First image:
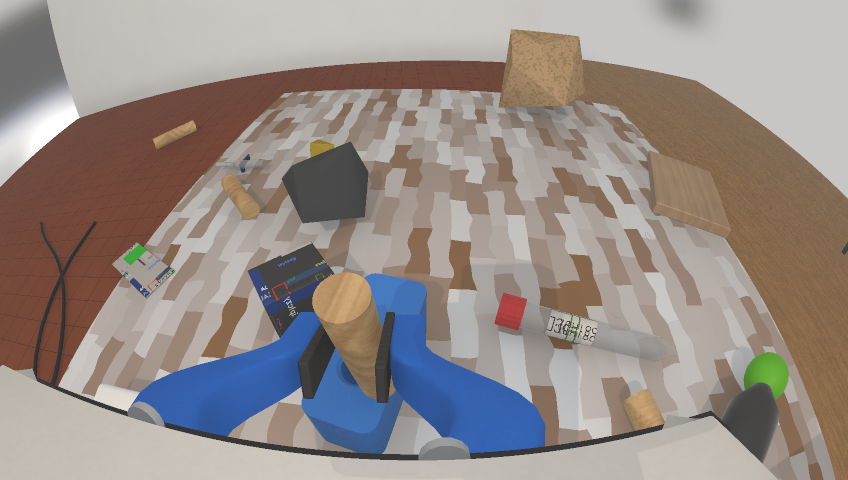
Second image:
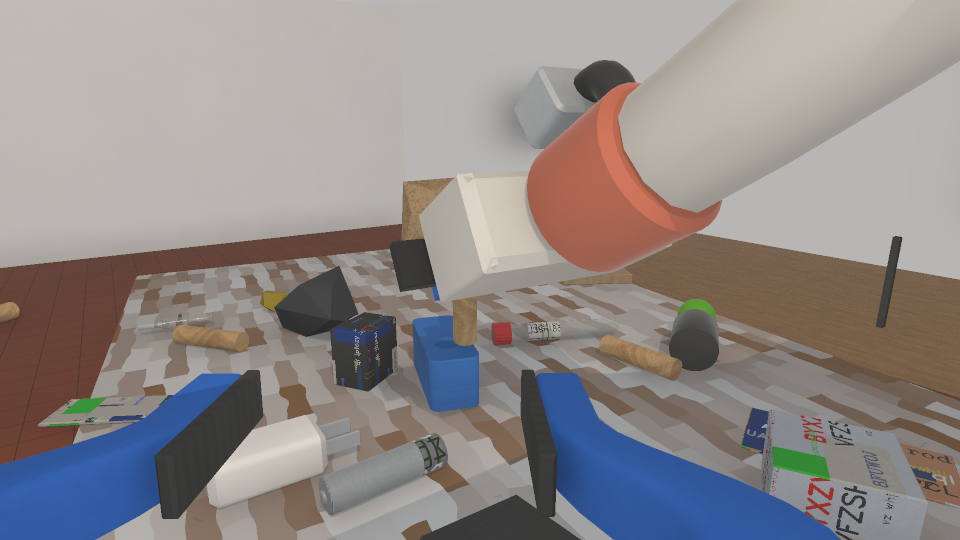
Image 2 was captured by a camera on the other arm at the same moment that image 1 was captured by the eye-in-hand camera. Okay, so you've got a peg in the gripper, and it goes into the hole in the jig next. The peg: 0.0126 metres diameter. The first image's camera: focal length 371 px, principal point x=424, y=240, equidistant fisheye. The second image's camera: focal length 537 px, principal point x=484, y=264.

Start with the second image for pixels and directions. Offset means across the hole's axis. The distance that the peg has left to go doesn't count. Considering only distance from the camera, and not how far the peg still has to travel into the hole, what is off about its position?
It is too close to the camera

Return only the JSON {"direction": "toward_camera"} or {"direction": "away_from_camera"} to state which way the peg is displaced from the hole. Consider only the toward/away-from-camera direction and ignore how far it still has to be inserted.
{"direction": "toward_camera"}

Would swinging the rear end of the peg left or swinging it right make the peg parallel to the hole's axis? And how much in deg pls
0°

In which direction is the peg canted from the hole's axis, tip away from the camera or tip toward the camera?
away

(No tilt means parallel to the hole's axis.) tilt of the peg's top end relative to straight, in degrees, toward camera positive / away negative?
+7°
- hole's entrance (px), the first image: x=358, y=366
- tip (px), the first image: x=379, y=381
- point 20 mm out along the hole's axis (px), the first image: x=349, y=333
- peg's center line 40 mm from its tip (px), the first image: x=351, y=319
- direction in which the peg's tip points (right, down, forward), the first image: [0.06, 0.67, 0.74]
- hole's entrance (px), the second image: x=447, y=342
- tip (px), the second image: x=465, y=339
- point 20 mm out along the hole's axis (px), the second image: x=446, y=307
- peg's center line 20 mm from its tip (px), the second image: x=464, y=305
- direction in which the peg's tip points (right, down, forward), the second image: [-0.01, 0.93, 0.37]
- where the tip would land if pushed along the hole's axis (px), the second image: x=465, y=343
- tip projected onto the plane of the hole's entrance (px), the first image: x=379, y=384

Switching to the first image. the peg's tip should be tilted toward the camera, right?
yes

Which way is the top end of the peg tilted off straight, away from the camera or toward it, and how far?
Toward the camera, 5 degrees
